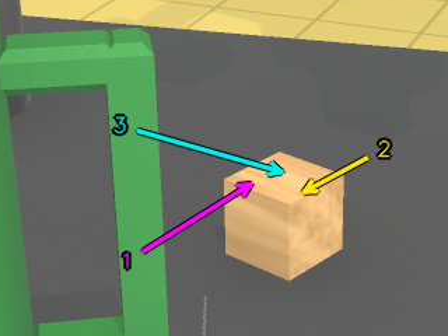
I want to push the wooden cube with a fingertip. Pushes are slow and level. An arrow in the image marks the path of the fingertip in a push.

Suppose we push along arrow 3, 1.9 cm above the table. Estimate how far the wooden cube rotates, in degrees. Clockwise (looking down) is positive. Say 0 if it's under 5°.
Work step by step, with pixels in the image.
The push goes from (138, 131) to (281, 171).
In the image, it goes mostly right.
The center of mass is at (284, 214). Projected to the push's height, it's at (284, 191).
The push's line passes above the center of mass.
Pushing right, above the center of mass, turns it clockwise.
Answer: 21
